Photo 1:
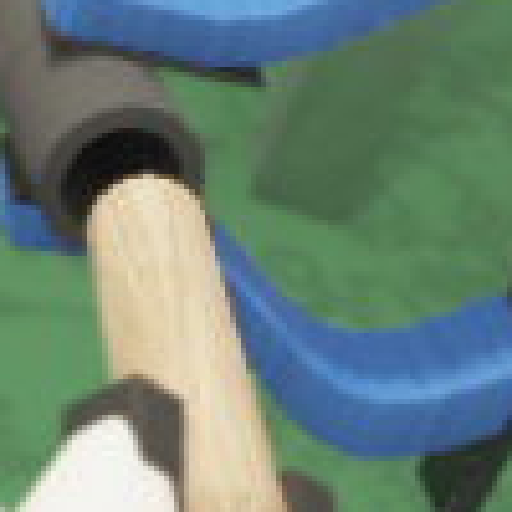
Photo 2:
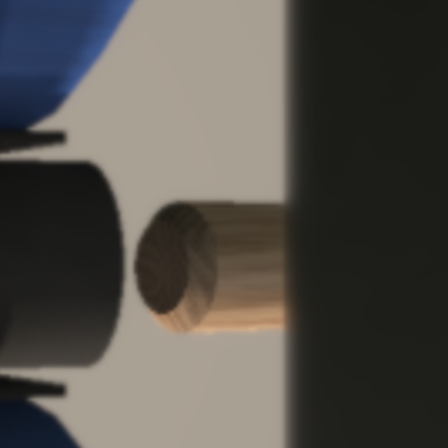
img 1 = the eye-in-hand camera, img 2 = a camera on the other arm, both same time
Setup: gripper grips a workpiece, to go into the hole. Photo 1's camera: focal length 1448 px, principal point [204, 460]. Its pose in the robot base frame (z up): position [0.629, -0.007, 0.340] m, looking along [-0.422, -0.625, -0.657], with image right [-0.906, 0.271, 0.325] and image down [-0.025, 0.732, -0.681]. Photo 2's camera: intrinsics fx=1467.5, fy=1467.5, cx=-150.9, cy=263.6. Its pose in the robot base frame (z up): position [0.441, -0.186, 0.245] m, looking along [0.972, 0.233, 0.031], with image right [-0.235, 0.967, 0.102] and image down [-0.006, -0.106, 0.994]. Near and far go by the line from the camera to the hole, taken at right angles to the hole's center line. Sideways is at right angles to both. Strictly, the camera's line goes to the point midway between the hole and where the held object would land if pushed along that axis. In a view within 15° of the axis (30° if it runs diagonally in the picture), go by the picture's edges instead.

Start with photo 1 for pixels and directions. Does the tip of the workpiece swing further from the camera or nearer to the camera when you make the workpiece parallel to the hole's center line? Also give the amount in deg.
nearer, 5 degrees
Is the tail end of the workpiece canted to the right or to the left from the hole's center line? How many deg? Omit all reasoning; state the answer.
left, 8 degrees
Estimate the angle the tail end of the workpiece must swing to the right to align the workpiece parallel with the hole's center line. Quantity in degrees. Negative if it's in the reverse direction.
+8
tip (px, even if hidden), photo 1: [144, 220]
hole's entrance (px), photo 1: [122, 184]
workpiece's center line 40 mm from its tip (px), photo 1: [197, 462]
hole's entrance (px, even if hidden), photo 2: [81, 264]
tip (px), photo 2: [160, 267]
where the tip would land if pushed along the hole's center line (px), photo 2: [82, 267]
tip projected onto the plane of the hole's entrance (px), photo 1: [124, 181]
